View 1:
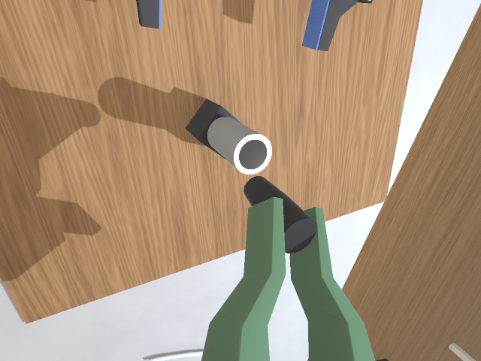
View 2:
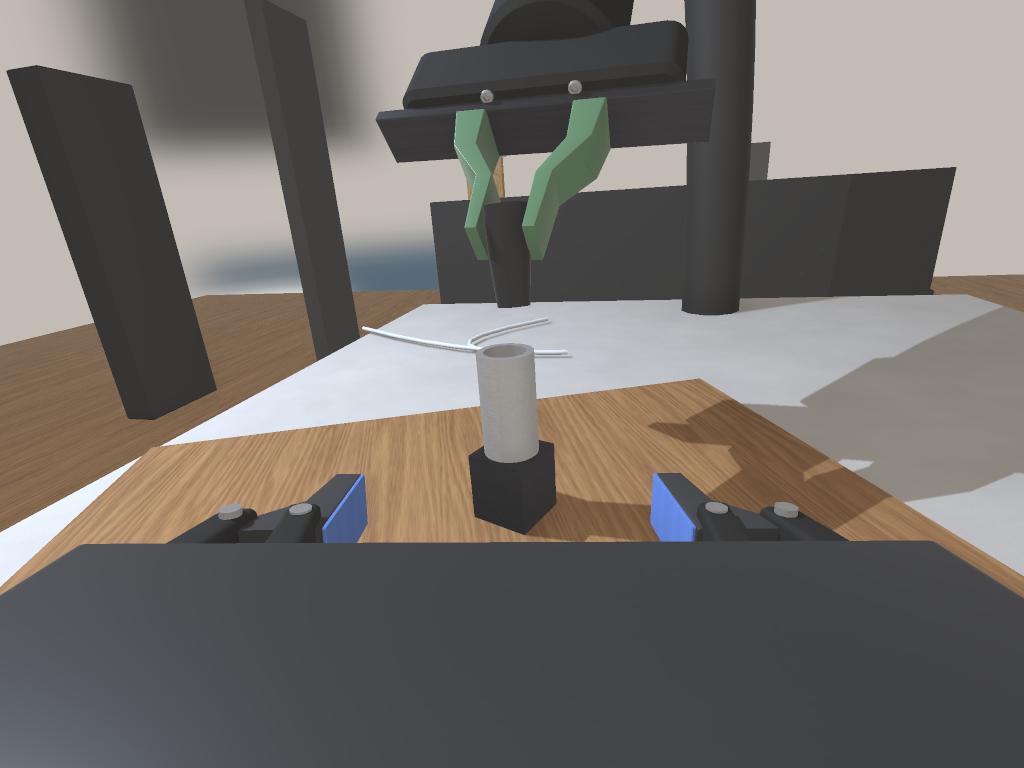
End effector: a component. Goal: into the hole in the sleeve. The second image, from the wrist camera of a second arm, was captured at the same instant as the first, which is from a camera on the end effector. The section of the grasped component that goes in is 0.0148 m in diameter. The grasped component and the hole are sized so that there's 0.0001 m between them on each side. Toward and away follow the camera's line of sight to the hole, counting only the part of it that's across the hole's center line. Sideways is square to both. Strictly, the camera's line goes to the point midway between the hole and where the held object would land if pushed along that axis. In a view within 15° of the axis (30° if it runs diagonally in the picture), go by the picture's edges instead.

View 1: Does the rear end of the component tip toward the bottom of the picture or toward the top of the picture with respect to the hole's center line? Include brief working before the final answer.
Tip at (255, 187)
30 mm back along its center line: (292, 228)
If it were straight, that would be at (292, 220)
The difference has a component of 6.8 px toward the bottom of the picture
At about 2.73 px/mm, that's 6.8 / 2.73 = 2.5 mm
Its rear end leans asin(2.5 / 30) = 5° that way, so its tip points toward the top of the picture
Answer: Down

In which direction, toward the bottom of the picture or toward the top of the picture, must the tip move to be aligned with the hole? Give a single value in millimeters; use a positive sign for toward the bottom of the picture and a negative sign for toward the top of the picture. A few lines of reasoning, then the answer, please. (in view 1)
Tip at (255, 187), hole at (253, 154)
Gap along the axis ≈ 13.3 mm
Pushed straight in, it lands at (243, 176)
Its miss has a component of 23.2 px toward the bottom of the picture
Scale that way ≈ 2.1 px/mm
Offset = 23.2 / 2.1 = 11.0 mm
Answer: -11.0

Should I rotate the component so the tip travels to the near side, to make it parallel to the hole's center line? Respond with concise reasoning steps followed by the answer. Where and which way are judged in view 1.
If it were straight, the component would be seen about 37° from end-on
It's seen about 43° from end-on
Its rear end leans 43 - 37 = 6° to the far side, so its tip points to the near side
Answer: No
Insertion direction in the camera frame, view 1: [-0.42, -0.39, 0.82]
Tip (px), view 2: (514, 306)
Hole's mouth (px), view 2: (504, 351)
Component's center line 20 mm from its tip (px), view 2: (509, 248)
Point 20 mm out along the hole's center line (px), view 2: (500, 293)
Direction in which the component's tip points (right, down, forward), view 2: [0.09, 0.97, 0.22]
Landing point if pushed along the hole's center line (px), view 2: (516, 342)

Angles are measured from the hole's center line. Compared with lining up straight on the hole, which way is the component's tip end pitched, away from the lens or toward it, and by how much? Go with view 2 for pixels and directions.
Toward the lens, 7°
